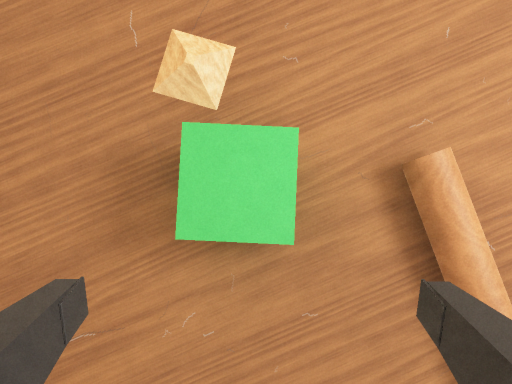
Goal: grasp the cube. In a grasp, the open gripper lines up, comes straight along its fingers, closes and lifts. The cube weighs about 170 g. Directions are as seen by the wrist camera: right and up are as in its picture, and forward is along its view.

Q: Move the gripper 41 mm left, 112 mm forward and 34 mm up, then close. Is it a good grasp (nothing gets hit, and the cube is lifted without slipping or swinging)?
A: No.

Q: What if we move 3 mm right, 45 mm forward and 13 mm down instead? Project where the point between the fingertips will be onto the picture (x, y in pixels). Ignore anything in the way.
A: [262, 300]

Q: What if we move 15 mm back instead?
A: [252, 311]

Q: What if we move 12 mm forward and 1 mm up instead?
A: [253, 282]

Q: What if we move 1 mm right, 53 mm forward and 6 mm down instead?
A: [256, 277]

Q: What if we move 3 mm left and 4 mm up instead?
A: [241, 282]

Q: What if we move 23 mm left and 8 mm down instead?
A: [175, 323]

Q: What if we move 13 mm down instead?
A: [252, 341]
